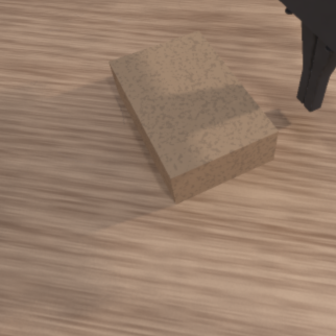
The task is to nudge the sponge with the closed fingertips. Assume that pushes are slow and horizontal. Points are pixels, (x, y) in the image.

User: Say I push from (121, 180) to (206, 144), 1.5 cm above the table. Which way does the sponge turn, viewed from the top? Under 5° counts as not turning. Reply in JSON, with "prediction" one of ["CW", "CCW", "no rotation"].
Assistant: {"prediction": "CCW"}
